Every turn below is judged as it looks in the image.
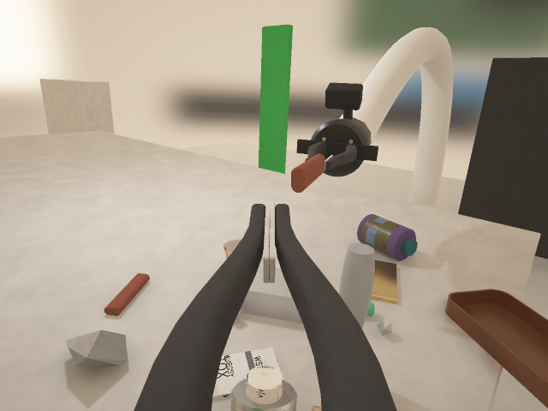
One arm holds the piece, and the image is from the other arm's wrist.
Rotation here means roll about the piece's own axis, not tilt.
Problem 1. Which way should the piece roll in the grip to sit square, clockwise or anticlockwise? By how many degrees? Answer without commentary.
4.9° clockwise
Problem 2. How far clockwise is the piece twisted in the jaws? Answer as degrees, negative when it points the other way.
-4.9
